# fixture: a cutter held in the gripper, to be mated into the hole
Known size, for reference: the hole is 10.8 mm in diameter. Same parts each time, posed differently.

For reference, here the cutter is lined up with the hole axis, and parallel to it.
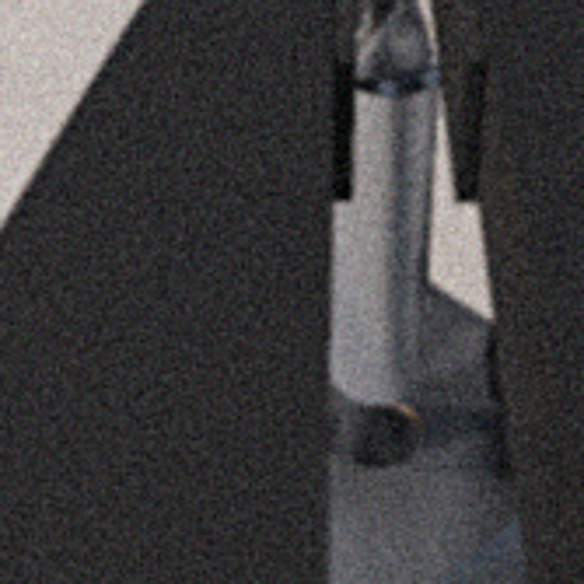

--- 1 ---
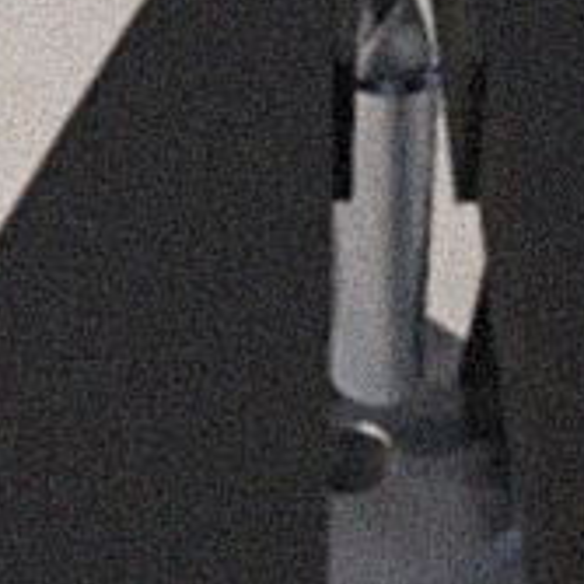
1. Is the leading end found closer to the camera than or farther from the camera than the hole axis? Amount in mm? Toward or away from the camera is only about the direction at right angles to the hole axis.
farther, 2.6 mm
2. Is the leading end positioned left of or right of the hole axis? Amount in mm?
right, 3.1 mm
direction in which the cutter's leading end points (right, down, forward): [-0.02, 0.91, 0.42]

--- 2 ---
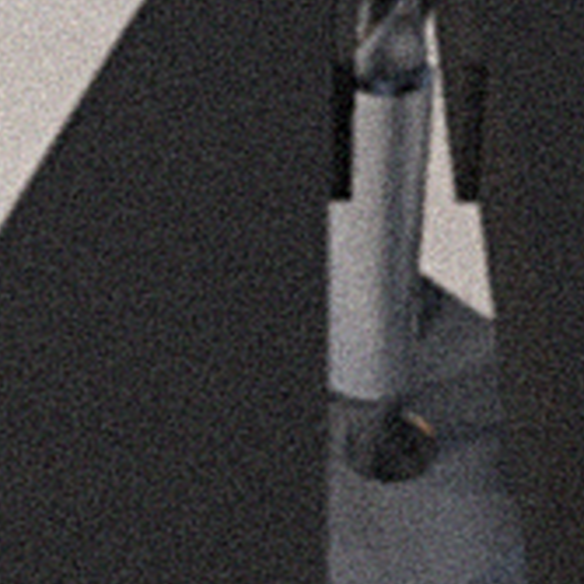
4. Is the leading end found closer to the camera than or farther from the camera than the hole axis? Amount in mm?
closer, 0.5 mm
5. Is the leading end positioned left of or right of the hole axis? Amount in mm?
left, 3.2 mm
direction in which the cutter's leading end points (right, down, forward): [-0.05, 0.90, 0.44]

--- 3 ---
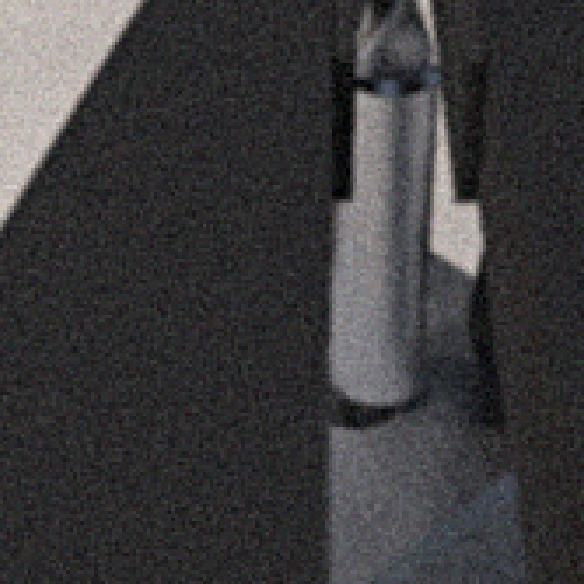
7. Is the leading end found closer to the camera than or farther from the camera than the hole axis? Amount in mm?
farther, 1.2 mm
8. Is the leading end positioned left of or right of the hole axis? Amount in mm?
right, 2.3 mm
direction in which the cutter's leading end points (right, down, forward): [-0.02, 0.91, 0.42]

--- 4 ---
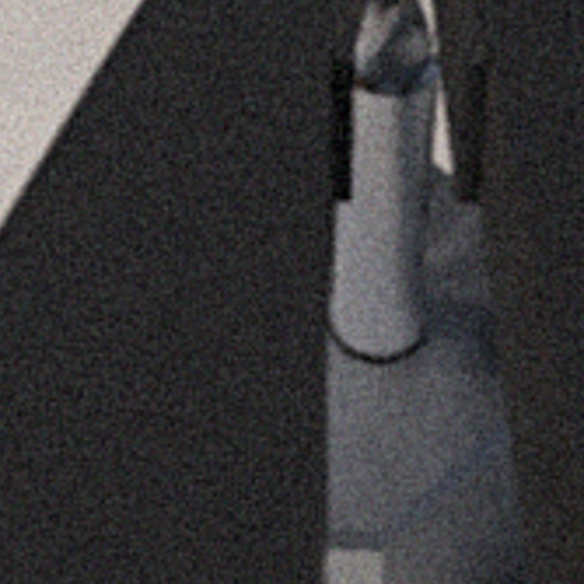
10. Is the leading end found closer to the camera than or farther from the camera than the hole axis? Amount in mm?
0.0 mm
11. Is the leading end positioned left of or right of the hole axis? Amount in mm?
0.0 mm
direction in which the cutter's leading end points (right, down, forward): [-0.02, 0.82, 0.57]

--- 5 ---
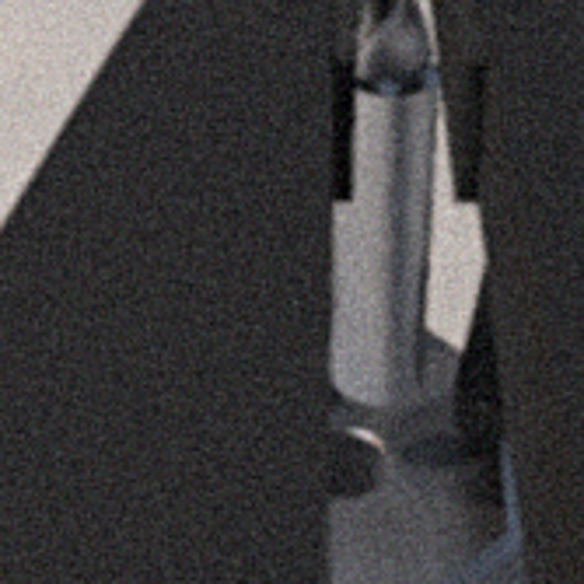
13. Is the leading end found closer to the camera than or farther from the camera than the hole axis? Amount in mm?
farther, 1.2 mm
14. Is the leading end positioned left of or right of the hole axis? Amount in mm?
right, 3.3 mm
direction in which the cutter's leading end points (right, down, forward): [-0.02, 0.91, 0.42]

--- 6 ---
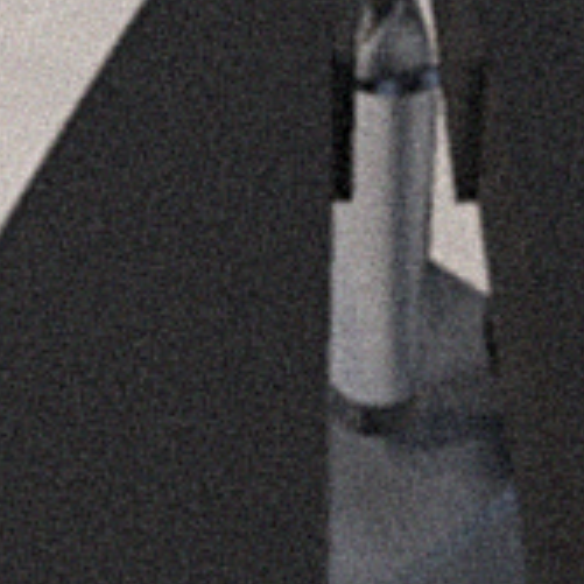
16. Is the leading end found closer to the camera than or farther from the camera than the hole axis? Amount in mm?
closer, 5.2 mm
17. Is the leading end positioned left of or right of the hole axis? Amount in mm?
left, 0.1 mm
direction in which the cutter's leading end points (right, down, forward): [-0.02, 0.91, 0.42]

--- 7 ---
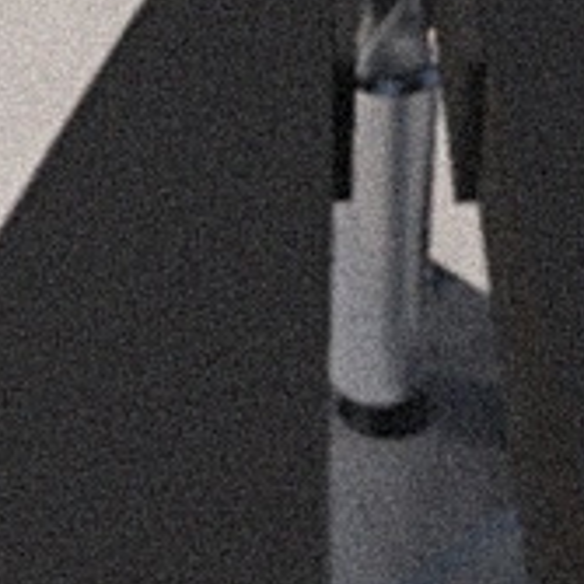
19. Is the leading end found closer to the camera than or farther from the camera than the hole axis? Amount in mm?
farther, 2.1 mm
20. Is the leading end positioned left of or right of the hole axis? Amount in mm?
left, 1.2 mm
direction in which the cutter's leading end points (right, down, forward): [-0.02, 0.91, 0.42]
